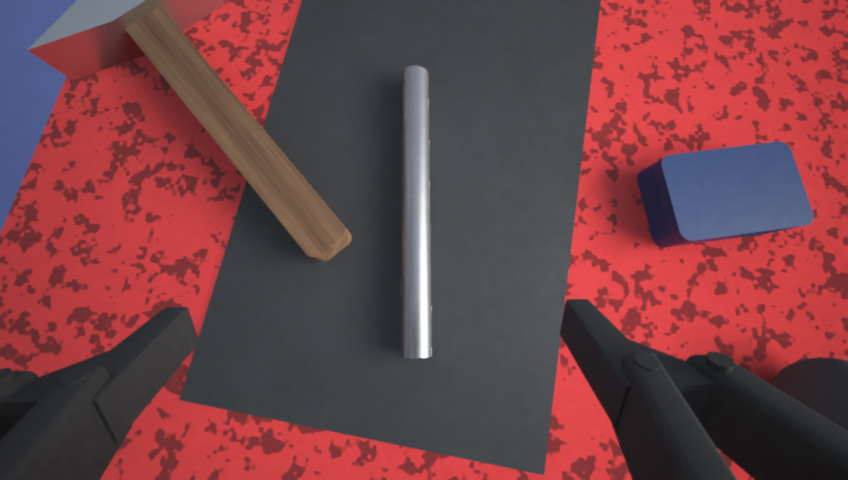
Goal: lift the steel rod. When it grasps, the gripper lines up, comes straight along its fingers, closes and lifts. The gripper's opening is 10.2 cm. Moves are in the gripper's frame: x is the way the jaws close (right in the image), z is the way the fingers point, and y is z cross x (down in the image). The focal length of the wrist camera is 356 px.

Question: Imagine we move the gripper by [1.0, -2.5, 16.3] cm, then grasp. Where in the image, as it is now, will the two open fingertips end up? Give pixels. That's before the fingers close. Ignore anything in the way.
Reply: [337, 139] and [490, 137]

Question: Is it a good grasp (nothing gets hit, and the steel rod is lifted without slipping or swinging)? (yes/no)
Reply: no

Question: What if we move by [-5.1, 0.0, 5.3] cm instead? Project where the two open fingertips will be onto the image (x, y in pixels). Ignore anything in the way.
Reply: [138, 246] and [390, 242]

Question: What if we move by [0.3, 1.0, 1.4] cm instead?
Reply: [235, 322] and [550, 315]
